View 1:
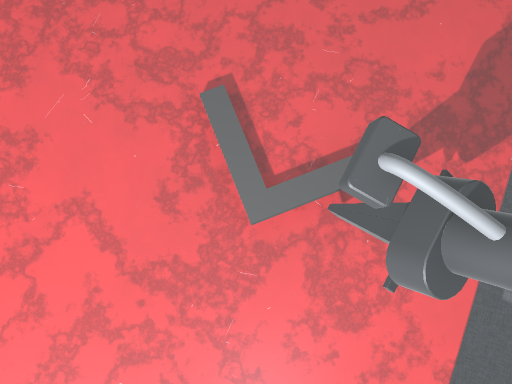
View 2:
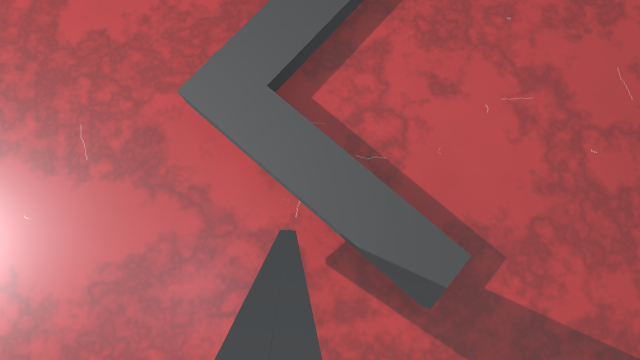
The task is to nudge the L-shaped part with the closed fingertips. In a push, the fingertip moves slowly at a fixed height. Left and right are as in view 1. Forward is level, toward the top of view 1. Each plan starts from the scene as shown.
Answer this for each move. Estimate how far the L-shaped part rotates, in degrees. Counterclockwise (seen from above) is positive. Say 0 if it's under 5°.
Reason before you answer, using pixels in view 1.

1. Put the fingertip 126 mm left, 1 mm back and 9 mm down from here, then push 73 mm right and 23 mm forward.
Center of mass: (273, 166)
Path: (216, 212) to (282, 191)
Looking along the push, its line passes 31 mm right of the center of mass.
Pushing on the right turns it counterclockwise.
Answer: 26

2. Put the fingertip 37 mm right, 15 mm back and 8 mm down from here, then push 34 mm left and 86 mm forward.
Center of mass: (273, 166)
Path: (365, 224) to (332, 148)
Looking along the push, its line passes 69 mm right of the center of mass.
Pushing on the right turns it counterclockwise.
Answer: 23

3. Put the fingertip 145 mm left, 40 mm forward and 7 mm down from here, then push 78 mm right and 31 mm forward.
Center of mass: (273, 166)
Path: (199, 175) to (269, 148)
Looking along the push, its line passes 19 mm left of the center of mass.
Pushing on the left turns it clockwise.
Answer: -13
